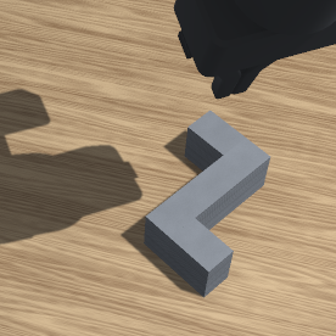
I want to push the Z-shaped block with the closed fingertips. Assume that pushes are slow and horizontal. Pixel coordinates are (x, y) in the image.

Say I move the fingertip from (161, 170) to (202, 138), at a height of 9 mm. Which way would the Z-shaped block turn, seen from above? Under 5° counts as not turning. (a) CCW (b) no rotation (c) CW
c

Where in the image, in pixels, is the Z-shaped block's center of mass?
(207, 200)

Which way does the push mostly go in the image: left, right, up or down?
right
